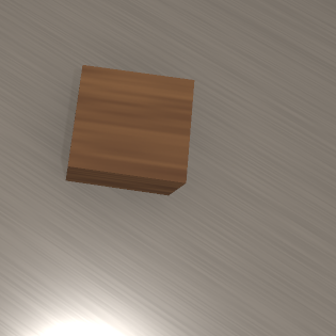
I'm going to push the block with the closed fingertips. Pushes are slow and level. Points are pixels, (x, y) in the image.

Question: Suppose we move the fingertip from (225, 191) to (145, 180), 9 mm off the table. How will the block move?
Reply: It slides, and turns clockwise by about 30° (seen from above).
